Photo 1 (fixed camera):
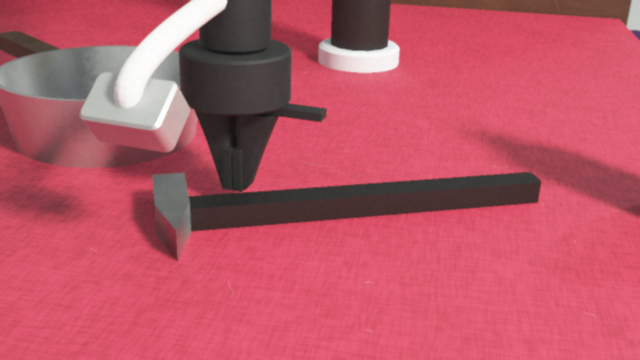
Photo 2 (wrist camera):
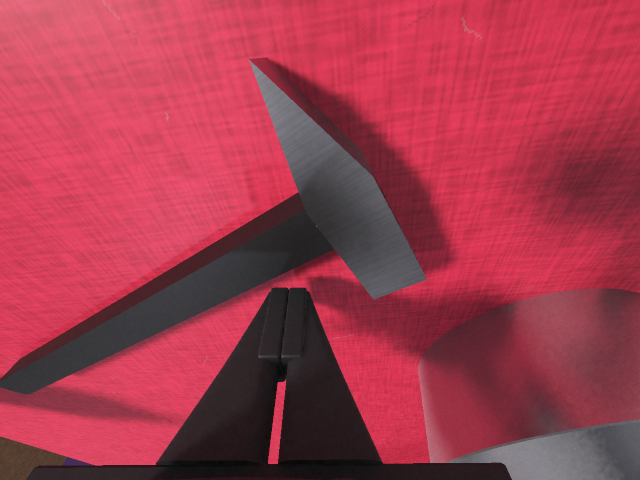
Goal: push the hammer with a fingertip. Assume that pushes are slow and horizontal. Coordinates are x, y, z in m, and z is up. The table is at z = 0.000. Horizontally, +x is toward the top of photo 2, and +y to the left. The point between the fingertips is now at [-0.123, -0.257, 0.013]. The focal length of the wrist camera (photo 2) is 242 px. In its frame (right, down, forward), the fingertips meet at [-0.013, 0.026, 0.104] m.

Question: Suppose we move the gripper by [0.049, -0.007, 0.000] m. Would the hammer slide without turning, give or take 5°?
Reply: No
